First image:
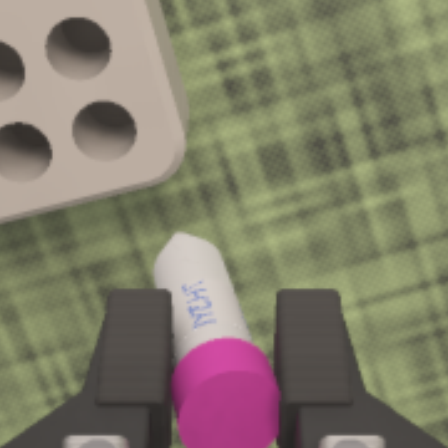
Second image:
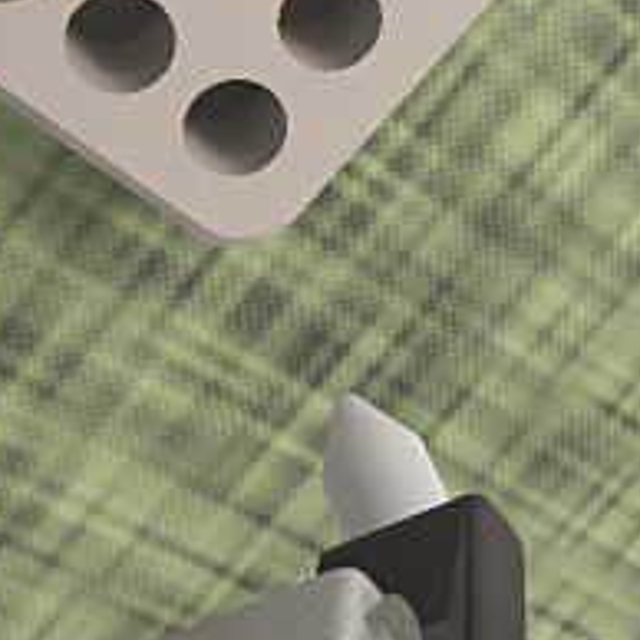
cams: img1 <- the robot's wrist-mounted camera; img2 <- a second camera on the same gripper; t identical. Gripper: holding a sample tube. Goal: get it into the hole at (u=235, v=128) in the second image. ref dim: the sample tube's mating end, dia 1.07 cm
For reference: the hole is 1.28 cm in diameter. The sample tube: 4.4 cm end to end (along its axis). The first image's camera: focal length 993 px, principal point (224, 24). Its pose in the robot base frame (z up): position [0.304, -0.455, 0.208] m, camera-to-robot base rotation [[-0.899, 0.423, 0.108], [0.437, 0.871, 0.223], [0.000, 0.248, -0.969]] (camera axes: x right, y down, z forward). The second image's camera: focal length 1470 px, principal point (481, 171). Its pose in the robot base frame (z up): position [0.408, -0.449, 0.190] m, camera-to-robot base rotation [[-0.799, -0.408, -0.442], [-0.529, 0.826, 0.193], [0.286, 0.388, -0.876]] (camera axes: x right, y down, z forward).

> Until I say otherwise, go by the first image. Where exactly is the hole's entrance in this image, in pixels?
(104, 131)
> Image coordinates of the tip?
(179, 239)
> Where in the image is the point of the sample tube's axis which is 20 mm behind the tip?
(199, 306)
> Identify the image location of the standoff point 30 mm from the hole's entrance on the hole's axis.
(83, 194)
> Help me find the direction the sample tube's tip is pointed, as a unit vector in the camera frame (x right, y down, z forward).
[-0.18, -0.27, 0.95]
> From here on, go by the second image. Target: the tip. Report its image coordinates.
(346, 404)
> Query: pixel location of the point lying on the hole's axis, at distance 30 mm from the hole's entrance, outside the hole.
(276, 233)
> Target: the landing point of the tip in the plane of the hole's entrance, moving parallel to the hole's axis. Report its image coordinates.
(283, 243)
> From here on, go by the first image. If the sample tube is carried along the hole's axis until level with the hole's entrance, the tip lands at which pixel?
(188, 150)
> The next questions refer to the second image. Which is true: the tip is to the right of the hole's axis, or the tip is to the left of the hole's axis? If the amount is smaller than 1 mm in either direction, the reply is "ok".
ok
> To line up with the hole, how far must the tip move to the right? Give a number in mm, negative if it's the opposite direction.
-0.4
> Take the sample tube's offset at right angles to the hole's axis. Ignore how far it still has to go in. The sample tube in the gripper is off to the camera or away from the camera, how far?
Away from the camera, 17.0 mm.
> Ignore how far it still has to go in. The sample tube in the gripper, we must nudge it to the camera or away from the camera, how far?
To the camera, 17.0 mm.
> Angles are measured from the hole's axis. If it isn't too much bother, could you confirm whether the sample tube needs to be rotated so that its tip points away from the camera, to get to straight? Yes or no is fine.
Yes
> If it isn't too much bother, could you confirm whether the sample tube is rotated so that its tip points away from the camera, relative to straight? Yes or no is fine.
No
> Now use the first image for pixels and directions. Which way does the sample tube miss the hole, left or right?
right
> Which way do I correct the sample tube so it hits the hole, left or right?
left
